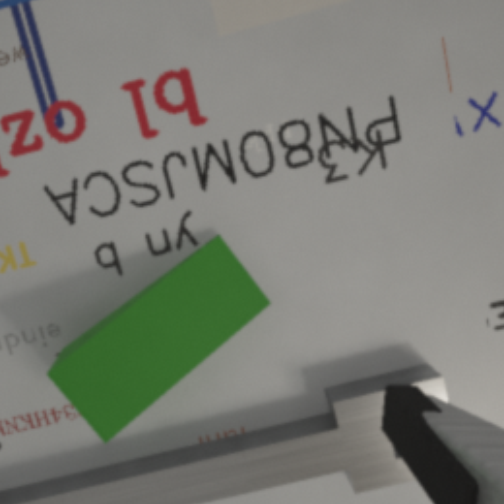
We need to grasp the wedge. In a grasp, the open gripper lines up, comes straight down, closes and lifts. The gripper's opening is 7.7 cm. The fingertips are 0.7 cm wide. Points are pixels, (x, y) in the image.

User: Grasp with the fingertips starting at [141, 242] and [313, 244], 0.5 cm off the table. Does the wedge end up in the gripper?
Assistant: No
